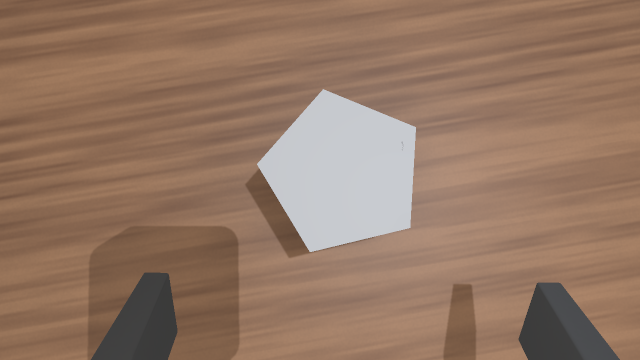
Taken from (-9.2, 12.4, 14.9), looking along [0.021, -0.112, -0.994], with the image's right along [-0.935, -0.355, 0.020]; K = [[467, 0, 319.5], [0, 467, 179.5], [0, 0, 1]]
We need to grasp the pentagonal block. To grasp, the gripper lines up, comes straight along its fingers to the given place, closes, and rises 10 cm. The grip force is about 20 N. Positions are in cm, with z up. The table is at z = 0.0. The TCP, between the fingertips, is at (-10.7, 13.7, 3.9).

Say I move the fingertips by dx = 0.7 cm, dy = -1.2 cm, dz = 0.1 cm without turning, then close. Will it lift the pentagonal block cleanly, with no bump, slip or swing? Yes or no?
No

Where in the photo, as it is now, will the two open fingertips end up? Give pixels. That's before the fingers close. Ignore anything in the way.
(163, 241) and (514, 251)

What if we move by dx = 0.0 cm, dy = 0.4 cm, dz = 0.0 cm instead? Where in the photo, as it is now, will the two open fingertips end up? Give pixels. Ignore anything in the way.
(166, 320) and (522, 328)
